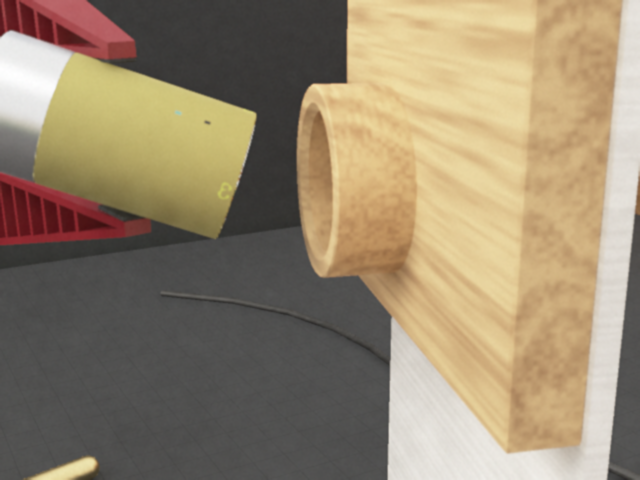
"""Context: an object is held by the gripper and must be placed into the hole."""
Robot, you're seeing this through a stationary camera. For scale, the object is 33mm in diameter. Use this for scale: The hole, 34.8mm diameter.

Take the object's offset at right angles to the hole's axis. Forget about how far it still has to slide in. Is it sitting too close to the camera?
No
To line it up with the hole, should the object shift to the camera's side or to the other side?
the camera's side
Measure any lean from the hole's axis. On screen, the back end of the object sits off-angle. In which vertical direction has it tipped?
Up
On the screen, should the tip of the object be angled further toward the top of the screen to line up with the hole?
Yes
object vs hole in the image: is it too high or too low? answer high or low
high
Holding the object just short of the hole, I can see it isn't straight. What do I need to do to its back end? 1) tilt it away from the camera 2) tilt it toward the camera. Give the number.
2
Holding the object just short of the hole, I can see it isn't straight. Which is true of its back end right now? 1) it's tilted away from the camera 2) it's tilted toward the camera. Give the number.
1
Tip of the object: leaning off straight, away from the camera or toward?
Toward
